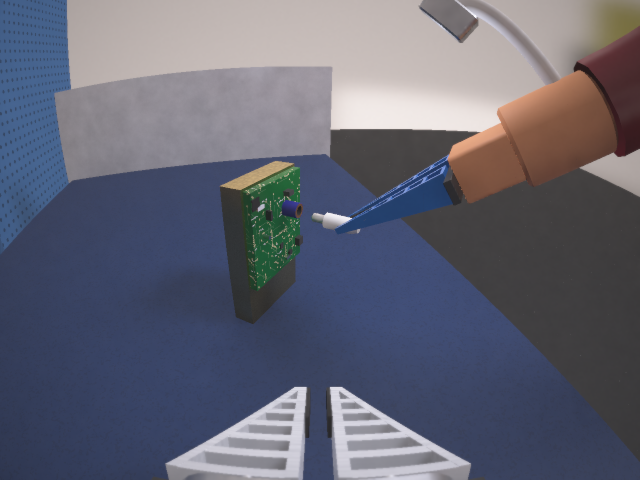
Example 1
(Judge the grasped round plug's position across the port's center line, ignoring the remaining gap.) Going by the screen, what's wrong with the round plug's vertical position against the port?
It's low

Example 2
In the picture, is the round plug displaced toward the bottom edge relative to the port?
Yes

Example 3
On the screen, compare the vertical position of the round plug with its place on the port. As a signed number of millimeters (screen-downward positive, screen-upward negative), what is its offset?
+3.0 mm

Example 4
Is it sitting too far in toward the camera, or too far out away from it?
Too far out away from it
